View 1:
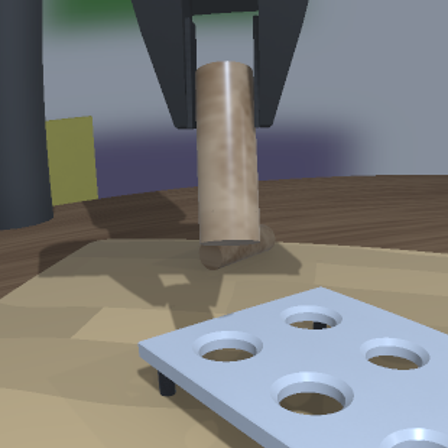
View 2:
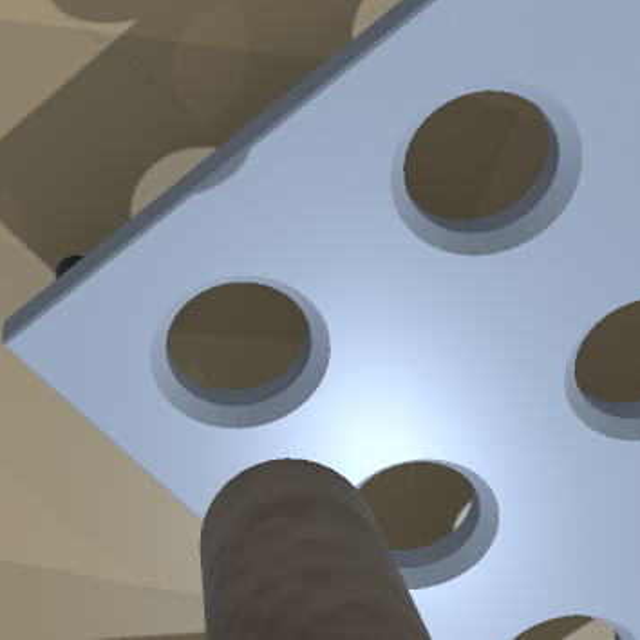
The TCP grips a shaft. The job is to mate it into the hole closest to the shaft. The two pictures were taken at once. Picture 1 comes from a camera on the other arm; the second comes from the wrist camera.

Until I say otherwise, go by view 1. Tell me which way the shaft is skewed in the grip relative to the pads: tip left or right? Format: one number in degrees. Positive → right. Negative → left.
2

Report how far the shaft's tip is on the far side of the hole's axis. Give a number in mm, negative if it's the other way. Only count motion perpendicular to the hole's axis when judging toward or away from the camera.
-1

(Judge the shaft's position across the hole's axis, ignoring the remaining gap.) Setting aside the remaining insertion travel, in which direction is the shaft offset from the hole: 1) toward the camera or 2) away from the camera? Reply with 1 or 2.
1

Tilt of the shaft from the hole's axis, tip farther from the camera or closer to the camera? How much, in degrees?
Closer, 20°

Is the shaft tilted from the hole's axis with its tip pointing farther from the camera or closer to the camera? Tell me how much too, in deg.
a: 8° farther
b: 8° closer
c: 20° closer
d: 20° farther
c

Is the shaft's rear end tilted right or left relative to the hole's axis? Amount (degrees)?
Left, 1°

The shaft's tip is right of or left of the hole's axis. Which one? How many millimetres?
Right, 1 mm

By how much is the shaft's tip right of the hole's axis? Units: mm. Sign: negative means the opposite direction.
1
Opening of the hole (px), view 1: (227, 345)
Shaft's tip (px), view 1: (229, 242)
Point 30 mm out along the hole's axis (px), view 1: (225, 240)
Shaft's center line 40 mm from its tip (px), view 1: (224, 98)
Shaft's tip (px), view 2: (288, 544)
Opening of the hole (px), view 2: (240, 354)
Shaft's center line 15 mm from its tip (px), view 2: (309, 624)
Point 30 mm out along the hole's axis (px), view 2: (275, 544)
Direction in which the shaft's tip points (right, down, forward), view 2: [0.01, -0.08, 1.00]
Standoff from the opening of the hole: 30 mm
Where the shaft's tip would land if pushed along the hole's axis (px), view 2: (251, 358)
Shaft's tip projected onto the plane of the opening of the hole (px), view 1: (232, 346)

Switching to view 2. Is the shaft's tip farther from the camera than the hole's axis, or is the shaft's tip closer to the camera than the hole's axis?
Farther

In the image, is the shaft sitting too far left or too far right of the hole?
Right

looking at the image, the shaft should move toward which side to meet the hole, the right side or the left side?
the left side
